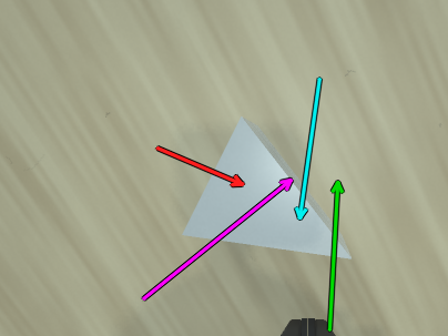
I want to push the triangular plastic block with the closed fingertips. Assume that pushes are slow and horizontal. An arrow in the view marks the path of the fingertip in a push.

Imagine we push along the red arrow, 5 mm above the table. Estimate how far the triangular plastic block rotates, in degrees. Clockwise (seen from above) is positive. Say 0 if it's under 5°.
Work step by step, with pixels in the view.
The push goes from (157, 148) to (242, 184).
In the view, it goes mostly right.
The center of mass is at (265, 199). Projected to the push's height, it's at (269, 195).
The push's line passes through the center of mass.
Pushing right, through the center of mass, slides it with almost no turn.
Answer: 0
